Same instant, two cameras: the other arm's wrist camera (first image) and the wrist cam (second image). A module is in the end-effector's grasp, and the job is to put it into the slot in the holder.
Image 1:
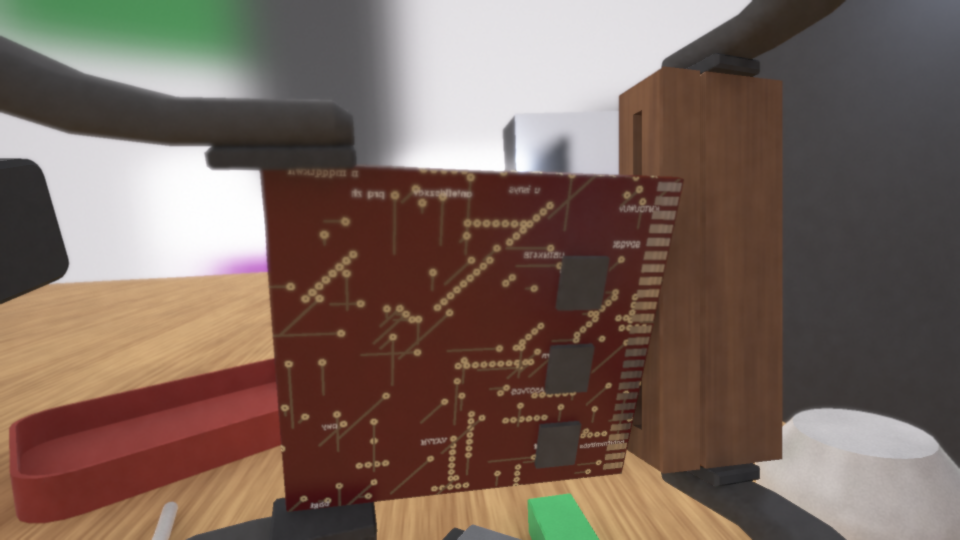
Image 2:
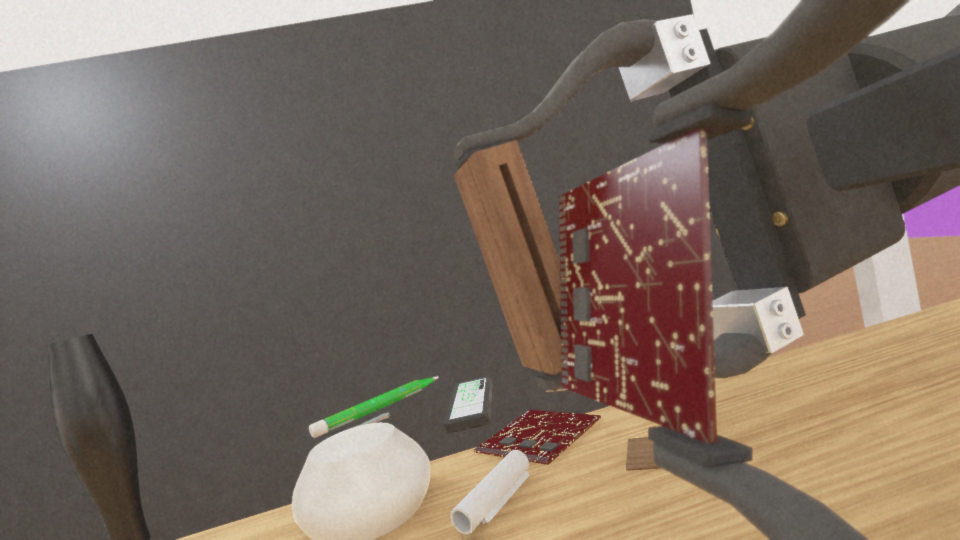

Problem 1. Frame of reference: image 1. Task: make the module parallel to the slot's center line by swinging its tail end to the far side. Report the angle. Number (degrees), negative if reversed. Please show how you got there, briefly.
If it were straight, the module would be seen about 57° from end-on
It's seen about 58° from end-on
Its tail end leans 58 - 57 = 1° to the far side, so its leading end points to the near side
Answer: -1
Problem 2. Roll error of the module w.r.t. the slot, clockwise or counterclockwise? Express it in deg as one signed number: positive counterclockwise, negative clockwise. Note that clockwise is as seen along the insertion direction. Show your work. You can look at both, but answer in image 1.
Across its leading end, its midline runs from [620, 467] to [680, 182]
Matched to the slot, that would run from [648, 498] to [646, 181]
So it's rolled about 20° clockwise
Answer: -20
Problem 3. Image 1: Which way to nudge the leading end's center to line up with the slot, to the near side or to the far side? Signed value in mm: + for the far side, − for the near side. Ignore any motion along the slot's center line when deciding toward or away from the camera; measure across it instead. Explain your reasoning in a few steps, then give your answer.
Image 1: leading end at [647, 340], slot at [637, 269]
Image 2: leading end at [562, 290], slot at [535, 256]
Let g be the gap along the axis, d the offset away from image 1's camera, and s the offset downward in image 1
s ≈ 11.4 mm
In image 1 it looks -1.5 mm out along the axis: 0.84 g + 0.53 d - 0.04 s = -1.5
In image 2 it looks 4.6 mm out along the axis: 0.41 g - 0.9 d + 0.15 s = 4.6
Solving: g = 0.6 mm, d = -2.9 mm
Answer: 2.9
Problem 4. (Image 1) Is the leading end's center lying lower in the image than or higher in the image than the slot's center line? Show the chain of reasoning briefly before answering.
Leading end at [647, 340], slot at [637, 269]
Gap along the axis ≈ 0.6 mm
Pushed straight in, it lands at [650, 340]
Its miss has a component of 70.5 px toward the bottom of the picture
Scale that way ≈ 6.21 px/mm
Offset = 70.5 / 6.21 = 11.4 mm
Answer: lower
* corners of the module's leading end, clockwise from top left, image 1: [677, 181], [684, 183], [623, 470], [618, 464]
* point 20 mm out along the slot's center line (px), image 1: [523, 269]
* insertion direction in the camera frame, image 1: [0.97, 0.00, 0.25]
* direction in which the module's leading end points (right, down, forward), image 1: [0.97, -0.01, 0.23]
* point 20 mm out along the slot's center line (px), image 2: [570, 247]
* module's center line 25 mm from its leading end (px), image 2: [611, 287]
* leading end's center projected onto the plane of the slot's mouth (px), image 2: [561, 290]
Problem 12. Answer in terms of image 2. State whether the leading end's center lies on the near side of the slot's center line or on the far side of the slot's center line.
far side
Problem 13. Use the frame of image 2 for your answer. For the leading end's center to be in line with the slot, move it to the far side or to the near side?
near side
